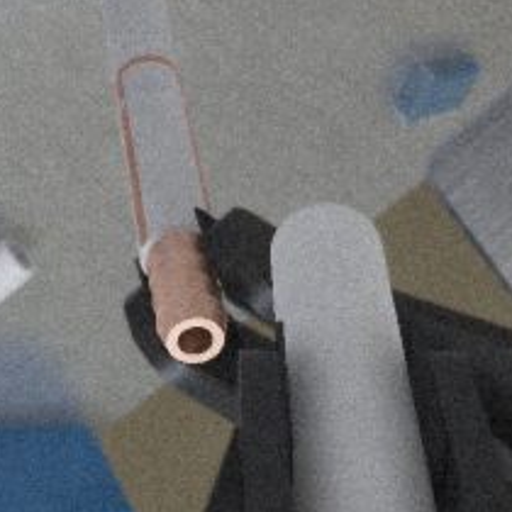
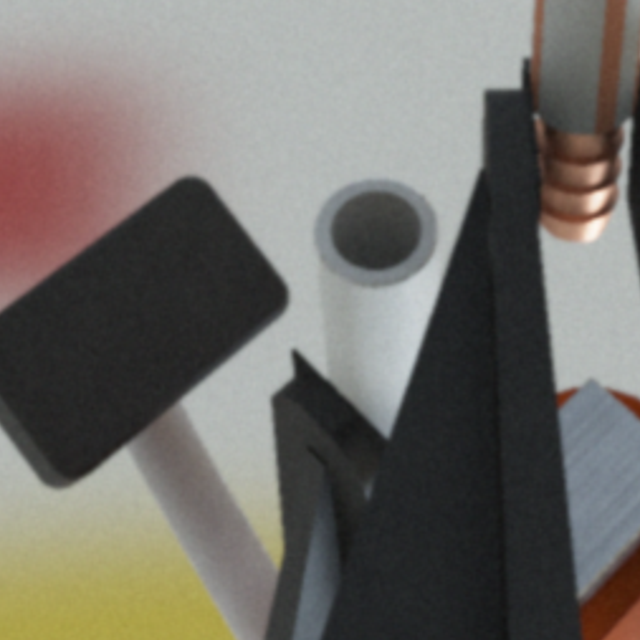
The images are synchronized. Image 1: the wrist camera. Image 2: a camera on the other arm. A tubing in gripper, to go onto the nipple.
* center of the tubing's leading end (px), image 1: [325, 250]
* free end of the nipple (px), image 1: [195, 340]
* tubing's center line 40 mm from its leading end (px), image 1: [359, 490]
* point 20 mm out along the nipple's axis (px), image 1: [219, 470]
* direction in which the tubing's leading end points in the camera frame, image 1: [0.04, -0.44, 0.90]
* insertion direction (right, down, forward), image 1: [-0.09, -0.54, 0.84]
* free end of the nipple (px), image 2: [572, 215]
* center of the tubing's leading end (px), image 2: [376, 229]
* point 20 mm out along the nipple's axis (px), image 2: [561, 349]
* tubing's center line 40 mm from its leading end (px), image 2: [385, 419]
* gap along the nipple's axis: 1.1 mm
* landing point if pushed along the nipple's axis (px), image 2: [376, 221]
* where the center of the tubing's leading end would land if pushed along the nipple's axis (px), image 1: [323, 244]

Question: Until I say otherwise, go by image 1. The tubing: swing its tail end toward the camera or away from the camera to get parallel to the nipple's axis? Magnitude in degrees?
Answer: away, 8°

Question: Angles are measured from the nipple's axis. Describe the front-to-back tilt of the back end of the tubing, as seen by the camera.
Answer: Leaning toward the camera

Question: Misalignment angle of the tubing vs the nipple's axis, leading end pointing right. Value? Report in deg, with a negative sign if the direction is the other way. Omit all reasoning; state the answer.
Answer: +5

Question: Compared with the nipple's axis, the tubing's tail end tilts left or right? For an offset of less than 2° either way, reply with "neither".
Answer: left

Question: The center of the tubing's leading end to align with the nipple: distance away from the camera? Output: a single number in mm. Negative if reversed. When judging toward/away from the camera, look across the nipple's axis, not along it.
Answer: +8.9

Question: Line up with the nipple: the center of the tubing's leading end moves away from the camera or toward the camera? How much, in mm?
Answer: away, 8.9 mm

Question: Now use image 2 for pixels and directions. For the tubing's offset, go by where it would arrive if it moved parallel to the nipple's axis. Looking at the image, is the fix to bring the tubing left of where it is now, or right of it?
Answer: The fix is to bring it right.
